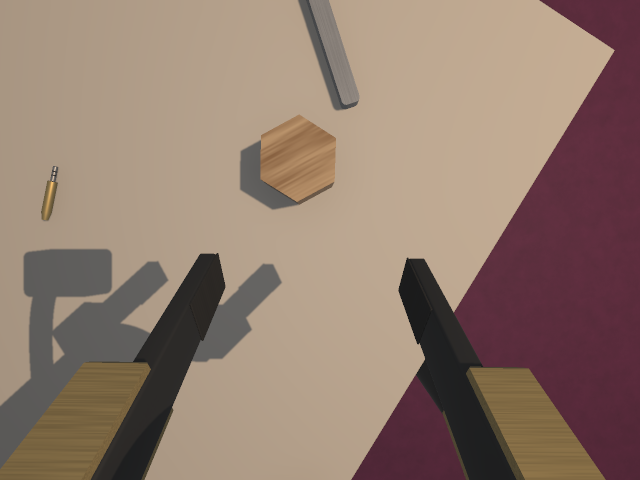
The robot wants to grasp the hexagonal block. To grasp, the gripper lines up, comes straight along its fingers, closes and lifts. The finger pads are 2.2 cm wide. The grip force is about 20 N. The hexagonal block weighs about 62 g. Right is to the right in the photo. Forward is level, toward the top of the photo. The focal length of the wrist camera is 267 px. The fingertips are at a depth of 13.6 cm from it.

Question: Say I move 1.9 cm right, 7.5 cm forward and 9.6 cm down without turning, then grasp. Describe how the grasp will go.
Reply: A finger hits the hexagonal block on the way in.

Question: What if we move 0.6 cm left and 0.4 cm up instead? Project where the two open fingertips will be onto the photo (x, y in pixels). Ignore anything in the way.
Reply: (207, 272) and (392, 276)

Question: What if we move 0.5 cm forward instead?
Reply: (222, 261) and (402, 265)

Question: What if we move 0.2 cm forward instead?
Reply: (222, 266) and (402, 270)

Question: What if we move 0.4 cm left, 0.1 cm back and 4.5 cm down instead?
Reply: (238, 260) and (373, 263)

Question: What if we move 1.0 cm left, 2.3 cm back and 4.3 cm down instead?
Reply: (230, 292) and (366, 295)

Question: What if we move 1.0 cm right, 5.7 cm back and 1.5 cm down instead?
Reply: (250, 363) and (408, 365)

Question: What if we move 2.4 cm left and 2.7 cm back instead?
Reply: (176, 322) and (356, 325)

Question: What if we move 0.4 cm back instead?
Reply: (222, 278) and (402, 282)
